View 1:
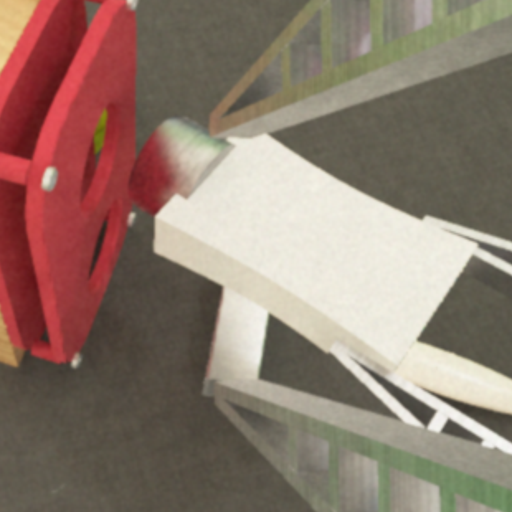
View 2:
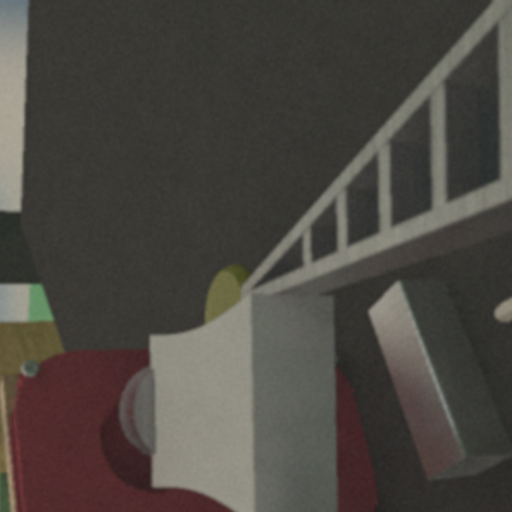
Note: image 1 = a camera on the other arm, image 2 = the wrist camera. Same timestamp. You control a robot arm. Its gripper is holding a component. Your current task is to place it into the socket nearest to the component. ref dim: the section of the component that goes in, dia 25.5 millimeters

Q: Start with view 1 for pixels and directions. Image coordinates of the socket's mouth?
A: (101, 159)

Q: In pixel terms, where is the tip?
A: (157, 160)

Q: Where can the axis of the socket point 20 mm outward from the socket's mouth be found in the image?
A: (177, 179)

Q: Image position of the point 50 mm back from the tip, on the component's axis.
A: (330, 261)

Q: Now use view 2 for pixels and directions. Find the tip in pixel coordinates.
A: (165, 411)

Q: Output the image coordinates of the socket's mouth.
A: (154, 440)

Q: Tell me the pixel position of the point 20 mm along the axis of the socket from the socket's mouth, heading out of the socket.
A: (176, 416)

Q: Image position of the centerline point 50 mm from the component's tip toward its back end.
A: (236, 409)

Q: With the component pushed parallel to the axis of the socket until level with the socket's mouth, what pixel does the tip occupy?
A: (151, 427)

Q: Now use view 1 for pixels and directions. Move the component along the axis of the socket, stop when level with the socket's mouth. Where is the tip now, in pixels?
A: (106, 146)

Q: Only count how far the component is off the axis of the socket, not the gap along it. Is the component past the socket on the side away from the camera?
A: Yes

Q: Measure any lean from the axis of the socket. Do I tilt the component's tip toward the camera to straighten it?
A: Yes.

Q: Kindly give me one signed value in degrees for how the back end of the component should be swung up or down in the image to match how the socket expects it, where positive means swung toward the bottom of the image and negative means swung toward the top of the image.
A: -14°

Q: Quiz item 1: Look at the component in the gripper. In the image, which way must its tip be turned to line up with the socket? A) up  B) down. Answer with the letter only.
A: B

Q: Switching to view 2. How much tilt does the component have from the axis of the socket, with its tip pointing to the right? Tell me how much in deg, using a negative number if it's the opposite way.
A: 0

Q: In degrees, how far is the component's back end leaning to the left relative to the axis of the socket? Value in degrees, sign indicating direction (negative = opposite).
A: 0

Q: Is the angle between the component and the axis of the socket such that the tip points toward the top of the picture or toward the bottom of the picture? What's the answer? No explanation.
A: Up

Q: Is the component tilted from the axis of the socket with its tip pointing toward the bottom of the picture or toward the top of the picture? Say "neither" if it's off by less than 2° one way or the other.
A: Up
